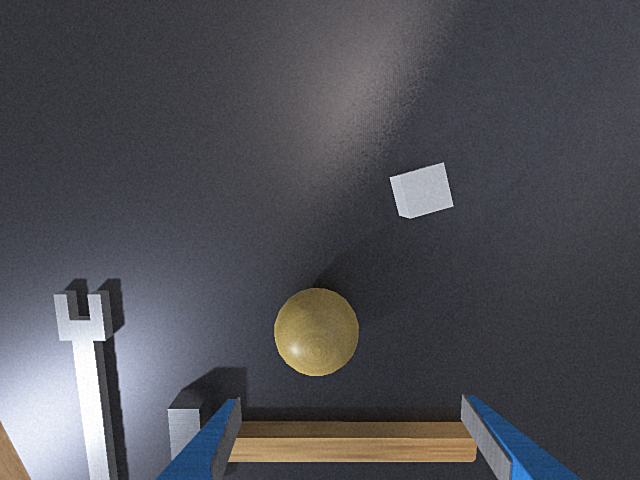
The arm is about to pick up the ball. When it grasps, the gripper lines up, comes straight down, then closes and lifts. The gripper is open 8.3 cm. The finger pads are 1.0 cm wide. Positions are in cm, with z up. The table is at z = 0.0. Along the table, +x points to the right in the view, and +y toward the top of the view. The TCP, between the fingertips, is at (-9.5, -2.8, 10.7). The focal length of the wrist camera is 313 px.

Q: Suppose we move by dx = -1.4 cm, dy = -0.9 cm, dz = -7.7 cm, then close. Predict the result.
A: It's held firmly, and lifts cleanly.
